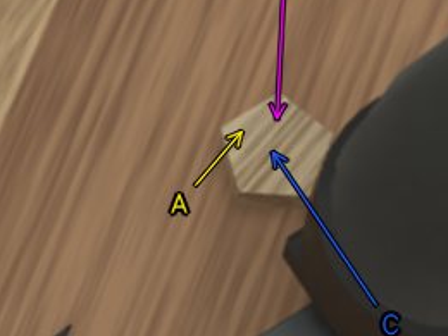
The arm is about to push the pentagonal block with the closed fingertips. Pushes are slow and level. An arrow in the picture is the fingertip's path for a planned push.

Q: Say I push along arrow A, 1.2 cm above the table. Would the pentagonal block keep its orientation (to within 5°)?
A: No.
